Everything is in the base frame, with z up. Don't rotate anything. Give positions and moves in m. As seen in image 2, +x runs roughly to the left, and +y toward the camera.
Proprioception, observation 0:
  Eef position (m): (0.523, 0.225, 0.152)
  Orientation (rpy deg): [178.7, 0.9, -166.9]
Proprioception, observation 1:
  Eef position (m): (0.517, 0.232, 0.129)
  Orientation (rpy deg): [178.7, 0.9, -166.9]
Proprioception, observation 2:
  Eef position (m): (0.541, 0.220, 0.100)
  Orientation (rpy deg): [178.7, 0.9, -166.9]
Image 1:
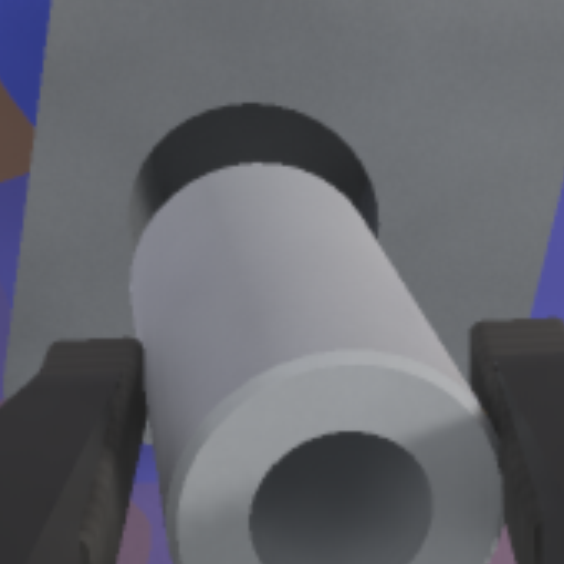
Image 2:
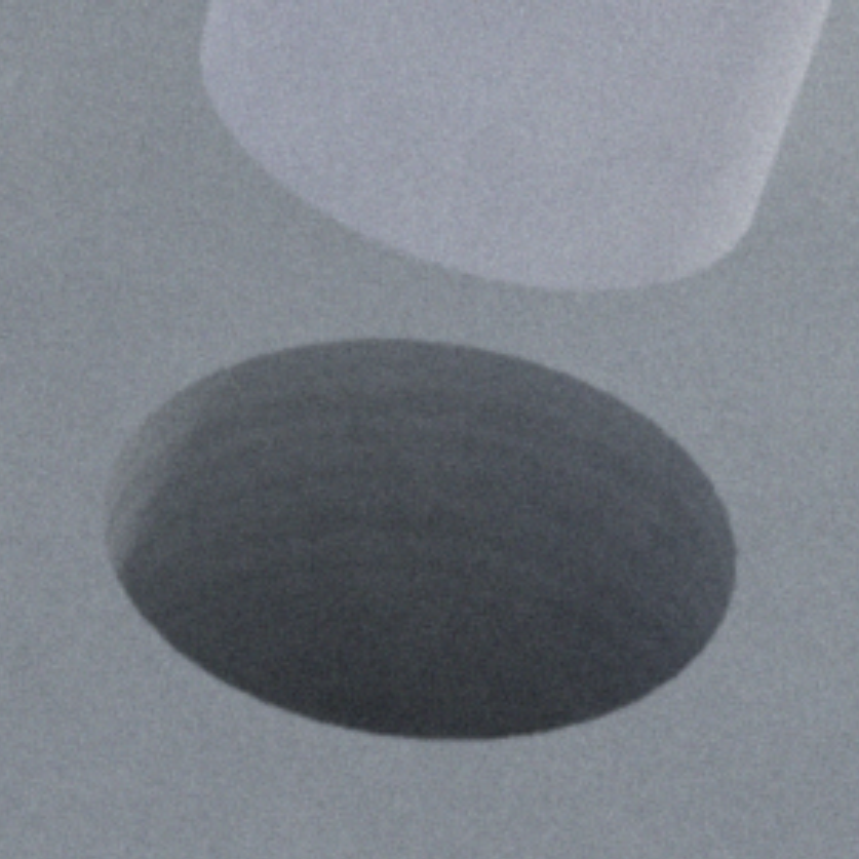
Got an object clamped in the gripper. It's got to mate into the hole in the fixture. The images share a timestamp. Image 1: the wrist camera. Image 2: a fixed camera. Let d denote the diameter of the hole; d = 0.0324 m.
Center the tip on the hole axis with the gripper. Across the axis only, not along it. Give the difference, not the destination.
(0.001, 0.002, 0.000)
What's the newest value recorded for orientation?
[178.7, 0.9, -166.9]
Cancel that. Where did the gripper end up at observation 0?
(0.523, 0.225, 0.152)
